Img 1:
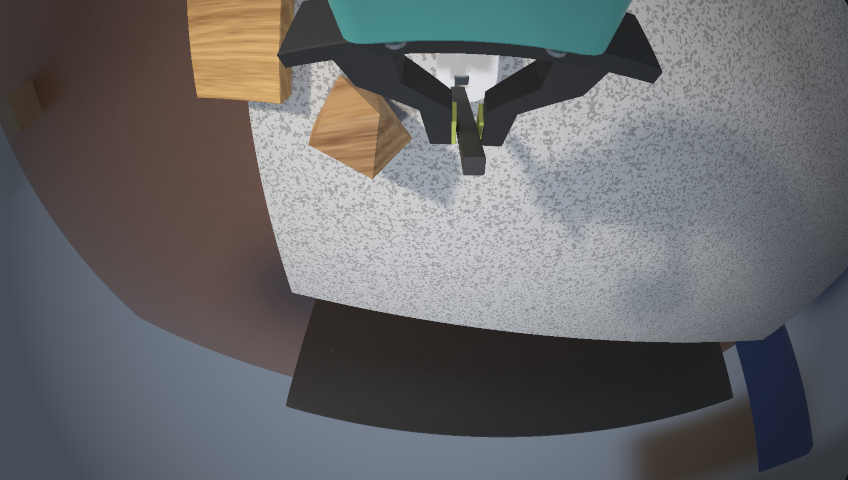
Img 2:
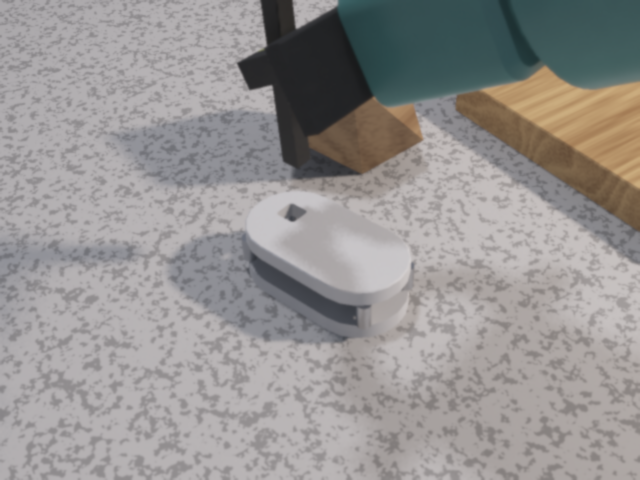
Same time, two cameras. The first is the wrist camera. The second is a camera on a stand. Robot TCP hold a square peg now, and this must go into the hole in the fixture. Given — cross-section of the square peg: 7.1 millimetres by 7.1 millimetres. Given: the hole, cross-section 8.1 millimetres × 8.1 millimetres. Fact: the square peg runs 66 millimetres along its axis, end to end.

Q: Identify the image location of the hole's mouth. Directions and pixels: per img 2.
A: (291, 212)
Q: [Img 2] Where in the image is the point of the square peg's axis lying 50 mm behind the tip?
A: (280, 28)
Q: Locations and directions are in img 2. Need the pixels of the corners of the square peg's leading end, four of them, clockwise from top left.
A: (281, 161), (295, 150), (311, 157), (297, 169)
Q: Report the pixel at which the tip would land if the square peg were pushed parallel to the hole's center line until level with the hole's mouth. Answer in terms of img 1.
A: (457, 79)
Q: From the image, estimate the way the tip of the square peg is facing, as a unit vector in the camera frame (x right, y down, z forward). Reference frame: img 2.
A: [0.08, 0.71, 0.70]
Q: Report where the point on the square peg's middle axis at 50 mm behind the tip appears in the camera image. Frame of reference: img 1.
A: (469, 141)
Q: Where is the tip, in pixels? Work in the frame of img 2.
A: (296, 159)
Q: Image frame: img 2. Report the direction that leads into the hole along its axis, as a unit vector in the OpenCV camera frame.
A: [0.02, 0.75, 0.66]
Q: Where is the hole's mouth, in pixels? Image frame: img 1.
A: (461, 81)
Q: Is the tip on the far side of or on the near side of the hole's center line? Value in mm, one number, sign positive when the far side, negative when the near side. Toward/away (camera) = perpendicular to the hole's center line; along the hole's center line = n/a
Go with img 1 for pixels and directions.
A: -1.2
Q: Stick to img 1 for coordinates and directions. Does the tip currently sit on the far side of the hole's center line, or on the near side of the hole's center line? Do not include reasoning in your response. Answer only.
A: near side
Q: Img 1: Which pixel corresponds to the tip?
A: (457, 92)
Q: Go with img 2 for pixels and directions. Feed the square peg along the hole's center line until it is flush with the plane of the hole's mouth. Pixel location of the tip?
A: (299, 210)
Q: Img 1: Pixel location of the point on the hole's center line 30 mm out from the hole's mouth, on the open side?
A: (462, 100)
